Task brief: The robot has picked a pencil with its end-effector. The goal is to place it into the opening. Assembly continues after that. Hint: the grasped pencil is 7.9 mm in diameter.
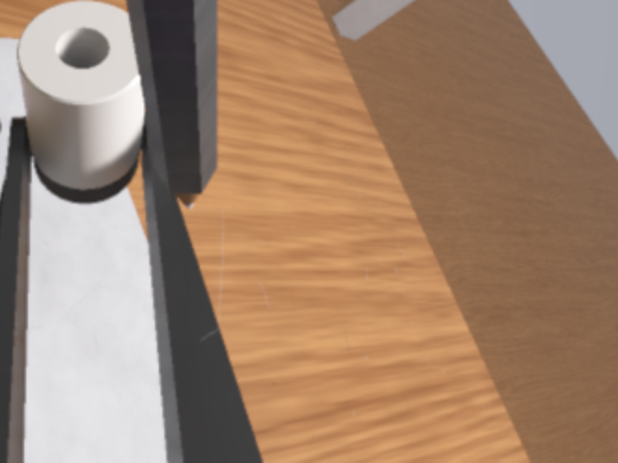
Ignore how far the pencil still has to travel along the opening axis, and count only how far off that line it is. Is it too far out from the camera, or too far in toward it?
Too far in toward the camera, 27 mm.
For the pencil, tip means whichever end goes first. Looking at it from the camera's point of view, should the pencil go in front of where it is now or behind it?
behind
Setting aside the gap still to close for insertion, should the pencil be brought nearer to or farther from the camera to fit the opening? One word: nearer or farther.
farther
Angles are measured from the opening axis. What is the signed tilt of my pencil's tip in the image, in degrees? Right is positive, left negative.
8°
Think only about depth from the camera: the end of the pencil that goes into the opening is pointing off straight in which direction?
Away from the camera
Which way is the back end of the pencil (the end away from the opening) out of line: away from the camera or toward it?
Toward it
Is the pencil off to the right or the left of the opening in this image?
The right
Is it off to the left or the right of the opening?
right
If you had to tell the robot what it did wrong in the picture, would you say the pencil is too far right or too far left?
I'd say it's too far right.
